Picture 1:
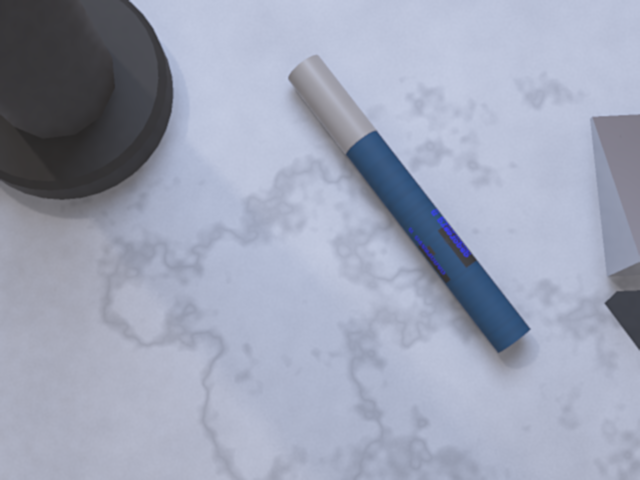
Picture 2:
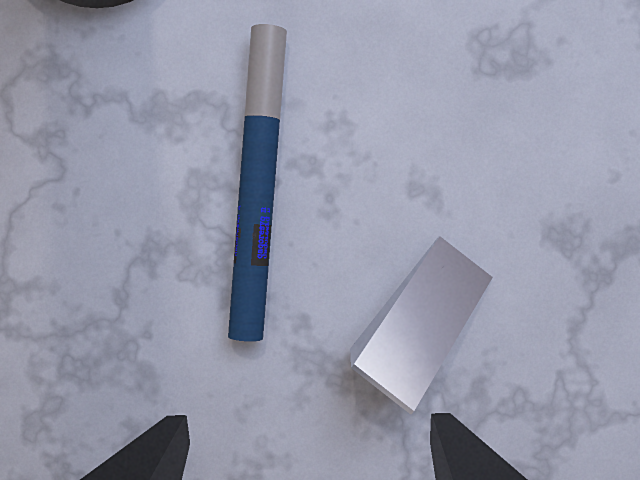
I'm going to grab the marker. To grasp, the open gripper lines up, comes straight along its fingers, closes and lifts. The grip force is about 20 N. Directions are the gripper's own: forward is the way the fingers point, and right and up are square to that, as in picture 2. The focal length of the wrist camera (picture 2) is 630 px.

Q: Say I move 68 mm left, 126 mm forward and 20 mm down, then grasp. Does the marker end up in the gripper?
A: No.
